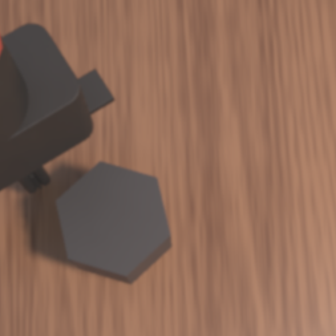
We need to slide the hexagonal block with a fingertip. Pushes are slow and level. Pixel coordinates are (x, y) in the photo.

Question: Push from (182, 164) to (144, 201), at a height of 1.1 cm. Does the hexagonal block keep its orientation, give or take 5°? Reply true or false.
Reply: true
